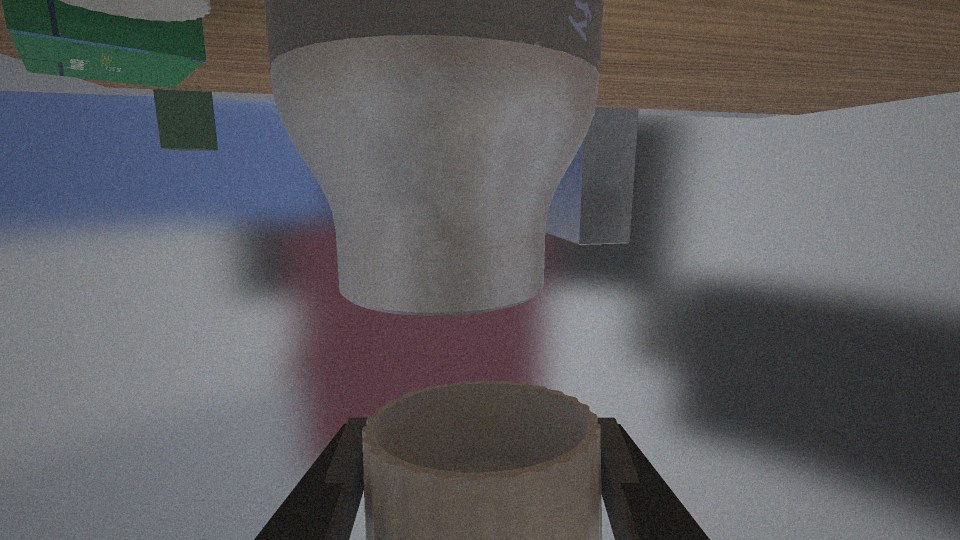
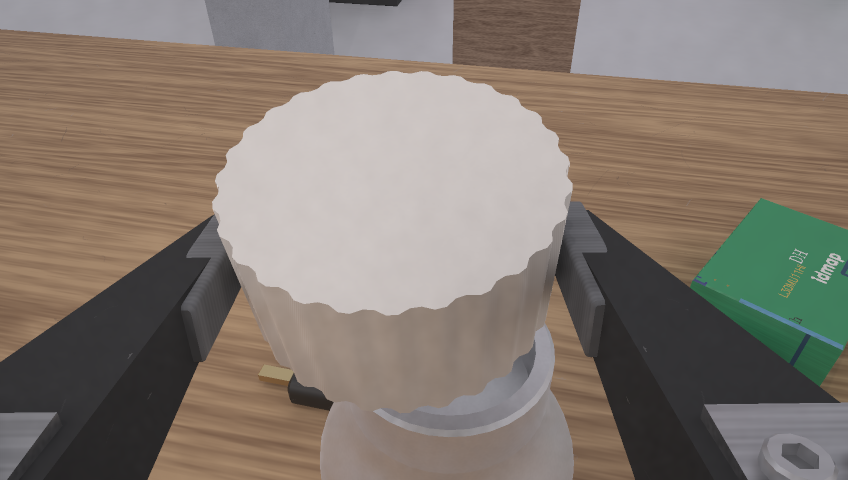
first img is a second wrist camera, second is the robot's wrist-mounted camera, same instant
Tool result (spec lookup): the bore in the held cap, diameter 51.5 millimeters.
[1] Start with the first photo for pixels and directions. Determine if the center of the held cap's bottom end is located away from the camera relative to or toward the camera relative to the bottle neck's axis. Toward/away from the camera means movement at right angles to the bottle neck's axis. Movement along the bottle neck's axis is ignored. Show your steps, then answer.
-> The first photo: leading end at x=481, y=416, bottle neck at x=443, y=285
The second photo: leading end at x=403, y=276, bottle neck at x=448, y=341
Let g be the gap along the axis, d the offset away from the first photo's camera, and s the offset to the right in the first photo
s ≈ 9.2 mm
In the first photo it looks 32.5 mm out along the axis: 0.97 g - 0.25 d + 0.01 s = 32.5
In the second photo it looks 12.1 mm out along the axis: 0.66 g + 0.75 d - 0.01 s = 12.1
Solving: g = 30.6 mm, d = -10.7 mm
So: Toward
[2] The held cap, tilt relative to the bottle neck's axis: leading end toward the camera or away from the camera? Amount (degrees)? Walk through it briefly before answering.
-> Leading end at x=481, y=416
20 mm back along its center line: x=483, y=496
If it were straight, that would be at x=481, y=488
The difference has a component of 9.4 px toward the camera
At about 2.9 px/mm, that's 9.4 / 2.9 = 3.2 mm
Its back end leans asin(3.2 / 20) = 9° that way, so its leading end points away from the camera
So: Away, 9°
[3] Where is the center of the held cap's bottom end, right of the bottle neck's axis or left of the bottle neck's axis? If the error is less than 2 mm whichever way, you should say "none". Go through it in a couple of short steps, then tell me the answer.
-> Leading end at x=481, y=416, bottle neck at x=443, y=285
Gap along the axis ≈ 30.7 mm
Pushed straight on, it lands at x=481, y=296
Its miss has a component of 37.6 px right
Scale that way ≈ 4.09 px/mm
Offset = 37.6 / 4.09 = 9.2 mm
So: Right
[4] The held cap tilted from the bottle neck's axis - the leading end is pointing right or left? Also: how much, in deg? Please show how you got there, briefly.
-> Leading end at x=481, y=416
20 mm back along its center line: x=483, y=496
If it were straight, that would be at x=481, y=488
The difference has a component of 1.5 px right
At about 3.98 px/mm, that's 1.5 / 3.98 = 0.4 mm
Its back end leans asin(0.4 / 20) = 1° that way, so its leading end points left
So: Left, 1°
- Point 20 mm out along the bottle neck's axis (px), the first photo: x=444, y=358
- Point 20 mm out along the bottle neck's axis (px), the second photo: x=449, y=280
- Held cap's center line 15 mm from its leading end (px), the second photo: x=397, y=223
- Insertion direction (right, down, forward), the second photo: [0.01, 0.78, 0.63]
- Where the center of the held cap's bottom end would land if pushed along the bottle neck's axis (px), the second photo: x=407, y=376
